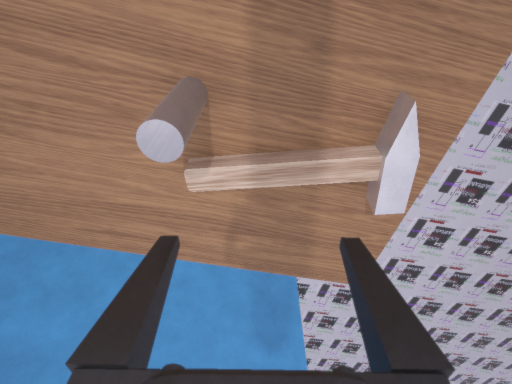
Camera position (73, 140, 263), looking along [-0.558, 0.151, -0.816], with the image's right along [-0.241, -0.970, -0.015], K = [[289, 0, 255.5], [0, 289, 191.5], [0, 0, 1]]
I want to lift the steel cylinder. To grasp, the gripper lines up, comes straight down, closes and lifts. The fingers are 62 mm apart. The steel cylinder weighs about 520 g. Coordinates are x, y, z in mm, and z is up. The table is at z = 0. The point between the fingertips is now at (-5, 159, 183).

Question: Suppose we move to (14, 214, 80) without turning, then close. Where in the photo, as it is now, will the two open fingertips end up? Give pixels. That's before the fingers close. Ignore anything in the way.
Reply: (126, 124) and (219, 124)

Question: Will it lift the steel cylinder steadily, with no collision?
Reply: Yes.

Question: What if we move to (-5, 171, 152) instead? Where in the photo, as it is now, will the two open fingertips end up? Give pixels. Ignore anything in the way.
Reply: (170, 198) and (299, 199)

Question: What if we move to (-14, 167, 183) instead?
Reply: (168, 258) and (321, 260)
